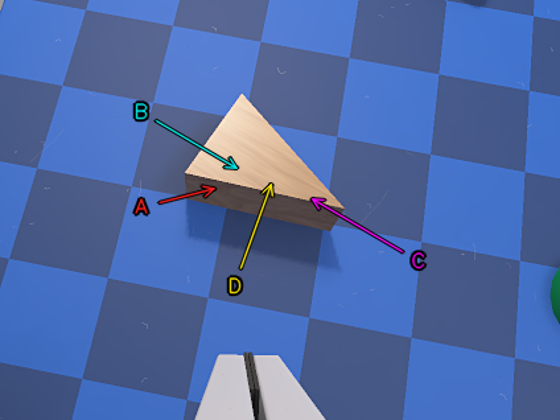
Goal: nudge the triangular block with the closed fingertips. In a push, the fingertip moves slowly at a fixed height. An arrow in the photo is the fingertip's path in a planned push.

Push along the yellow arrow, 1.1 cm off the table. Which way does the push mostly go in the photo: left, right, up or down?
up

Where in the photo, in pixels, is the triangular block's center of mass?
(253, 171)

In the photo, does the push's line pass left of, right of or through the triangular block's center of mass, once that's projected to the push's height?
Right of it

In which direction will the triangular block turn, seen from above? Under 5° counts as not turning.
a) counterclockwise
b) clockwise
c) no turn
a
